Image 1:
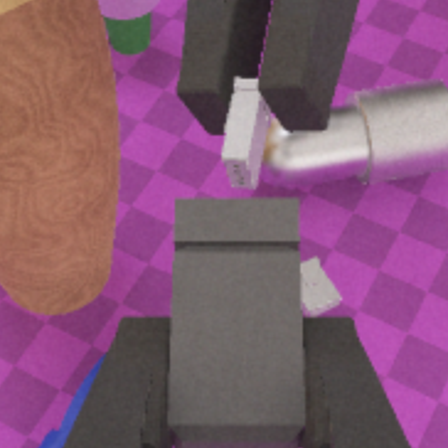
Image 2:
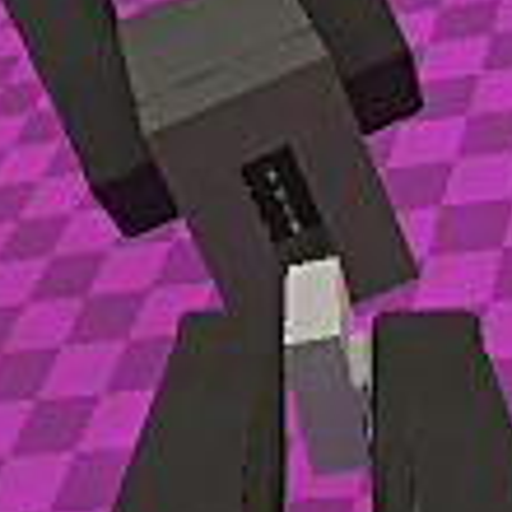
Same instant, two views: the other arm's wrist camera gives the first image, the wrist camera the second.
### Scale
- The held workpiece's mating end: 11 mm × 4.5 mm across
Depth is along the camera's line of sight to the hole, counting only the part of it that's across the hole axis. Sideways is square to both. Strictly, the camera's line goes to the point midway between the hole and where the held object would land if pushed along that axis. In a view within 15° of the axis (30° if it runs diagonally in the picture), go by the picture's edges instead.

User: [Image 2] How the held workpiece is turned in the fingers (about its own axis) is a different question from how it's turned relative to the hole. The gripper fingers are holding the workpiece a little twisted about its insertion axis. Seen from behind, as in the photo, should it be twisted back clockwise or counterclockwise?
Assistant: Clockwise
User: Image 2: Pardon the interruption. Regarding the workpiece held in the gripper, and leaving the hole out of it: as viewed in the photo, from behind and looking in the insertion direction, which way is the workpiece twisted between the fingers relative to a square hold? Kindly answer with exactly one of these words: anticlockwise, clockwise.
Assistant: anticlockwise
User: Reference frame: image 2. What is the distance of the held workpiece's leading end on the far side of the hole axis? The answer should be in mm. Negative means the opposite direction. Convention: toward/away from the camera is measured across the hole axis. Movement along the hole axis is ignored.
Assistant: 4.6
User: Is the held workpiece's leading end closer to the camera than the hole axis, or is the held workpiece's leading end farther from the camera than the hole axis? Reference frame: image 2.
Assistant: Farther
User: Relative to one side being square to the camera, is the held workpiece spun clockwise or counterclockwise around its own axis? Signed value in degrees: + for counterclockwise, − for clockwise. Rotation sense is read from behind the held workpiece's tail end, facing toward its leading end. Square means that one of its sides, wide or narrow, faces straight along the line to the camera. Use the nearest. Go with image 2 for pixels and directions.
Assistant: 13
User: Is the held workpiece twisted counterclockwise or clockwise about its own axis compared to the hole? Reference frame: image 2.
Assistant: Clockwise
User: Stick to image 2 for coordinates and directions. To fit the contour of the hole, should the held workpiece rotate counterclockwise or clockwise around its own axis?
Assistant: Counterclockwise
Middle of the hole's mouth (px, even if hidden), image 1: [236, 233]
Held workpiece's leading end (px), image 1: [238, 174]
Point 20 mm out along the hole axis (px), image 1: [236, 128]
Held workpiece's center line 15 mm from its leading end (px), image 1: [253, 100]
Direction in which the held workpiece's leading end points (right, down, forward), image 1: [-0.18, 0.90, -0.39]
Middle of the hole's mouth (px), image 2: [286, 208]
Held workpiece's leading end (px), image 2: [327, 314]
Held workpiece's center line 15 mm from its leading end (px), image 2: [326, 404]
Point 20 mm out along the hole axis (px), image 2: [325, 303]
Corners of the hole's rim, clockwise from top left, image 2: [237, 167], [289, 144], [334, 248], [283, 270]
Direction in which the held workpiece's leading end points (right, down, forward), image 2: [0.04, -0.40, 0.92]
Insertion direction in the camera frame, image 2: [-0.15, -0.37, 0.92]
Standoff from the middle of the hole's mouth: 13.6 mm
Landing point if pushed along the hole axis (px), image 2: [300, 250]
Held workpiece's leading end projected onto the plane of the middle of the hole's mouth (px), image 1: [238, 246]
